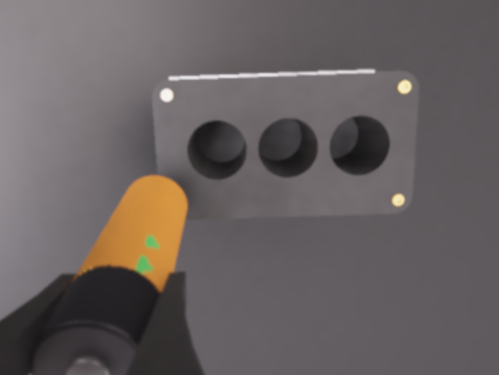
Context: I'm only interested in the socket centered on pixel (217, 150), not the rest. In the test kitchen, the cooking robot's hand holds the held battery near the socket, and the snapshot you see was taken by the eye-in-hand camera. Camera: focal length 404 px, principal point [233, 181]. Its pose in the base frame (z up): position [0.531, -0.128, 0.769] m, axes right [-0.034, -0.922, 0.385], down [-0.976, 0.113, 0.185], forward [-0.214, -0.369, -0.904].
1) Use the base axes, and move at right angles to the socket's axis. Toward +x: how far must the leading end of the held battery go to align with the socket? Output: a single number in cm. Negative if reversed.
1.6
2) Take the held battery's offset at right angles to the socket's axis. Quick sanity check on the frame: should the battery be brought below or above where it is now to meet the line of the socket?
Above
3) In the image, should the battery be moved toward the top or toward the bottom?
Top
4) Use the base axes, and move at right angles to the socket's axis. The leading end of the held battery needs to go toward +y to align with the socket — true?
No
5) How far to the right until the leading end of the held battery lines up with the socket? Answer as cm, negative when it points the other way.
2.0
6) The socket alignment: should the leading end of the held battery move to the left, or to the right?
Right
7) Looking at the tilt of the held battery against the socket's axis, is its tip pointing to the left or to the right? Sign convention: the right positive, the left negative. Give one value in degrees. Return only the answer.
-1
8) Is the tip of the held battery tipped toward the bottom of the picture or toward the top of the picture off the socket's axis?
Up
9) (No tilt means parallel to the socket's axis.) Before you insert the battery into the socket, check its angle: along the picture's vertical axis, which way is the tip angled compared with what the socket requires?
Up
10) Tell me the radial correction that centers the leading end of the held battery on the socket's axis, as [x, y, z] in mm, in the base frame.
[15.5, -18.8, 8.0]
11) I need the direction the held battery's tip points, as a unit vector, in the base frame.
[0.15, -0.37, -0.92]
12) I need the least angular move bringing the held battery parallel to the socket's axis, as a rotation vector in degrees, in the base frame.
[-1, 8, -3]
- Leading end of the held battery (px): [156, 204]
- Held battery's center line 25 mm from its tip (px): [141, 241]
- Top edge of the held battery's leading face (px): [153, 175]
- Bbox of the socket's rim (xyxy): [187, 120, 246, 179]
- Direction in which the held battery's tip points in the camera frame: [-0.01, -0.36, 0.93]
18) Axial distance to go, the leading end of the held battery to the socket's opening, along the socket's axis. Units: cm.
Can't tell exactly from nearly end-on: roughly 0.7 to 2.2 cm. A look from the side would help.
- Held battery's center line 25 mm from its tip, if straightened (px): [138, 229]
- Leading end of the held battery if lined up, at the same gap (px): [214, 156]
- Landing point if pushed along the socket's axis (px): [163, 194]
